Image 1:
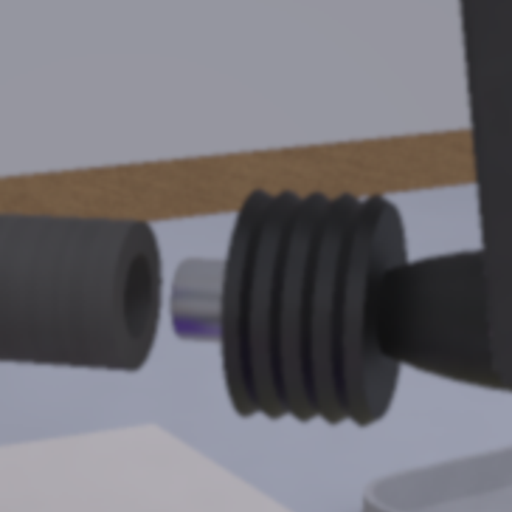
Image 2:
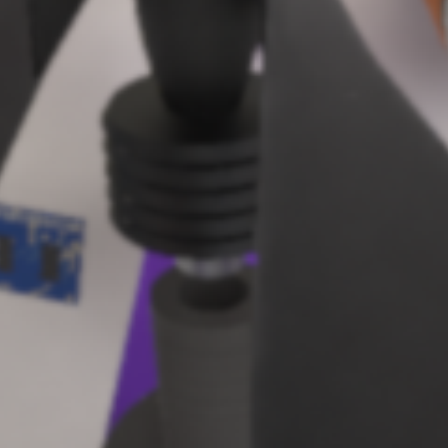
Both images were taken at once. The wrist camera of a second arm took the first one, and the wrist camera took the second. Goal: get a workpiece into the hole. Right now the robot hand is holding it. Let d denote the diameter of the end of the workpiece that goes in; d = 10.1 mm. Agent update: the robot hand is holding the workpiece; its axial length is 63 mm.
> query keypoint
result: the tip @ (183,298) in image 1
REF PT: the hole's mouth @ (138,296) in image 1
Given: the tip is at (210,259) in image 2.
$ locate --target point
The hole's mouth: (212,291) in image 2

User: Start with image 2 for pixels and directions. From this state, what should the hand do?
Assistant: It's lined up and straight, so slide it straight in.
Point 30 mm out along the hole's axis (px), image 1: (379,311)
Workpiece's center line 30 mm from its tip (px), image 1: (428,314)
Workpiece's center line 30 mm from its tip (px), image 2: (201,68)
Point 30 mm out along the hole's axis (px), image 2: (203,107)
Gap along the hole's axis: 5.8 mm
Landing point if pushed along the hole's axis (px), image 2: (212,291)
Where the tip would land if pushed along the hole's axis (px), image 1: (138,296)
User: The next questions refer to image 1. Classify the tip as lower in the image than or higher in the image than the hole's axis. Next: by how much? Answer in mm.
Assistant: 0.0 mm
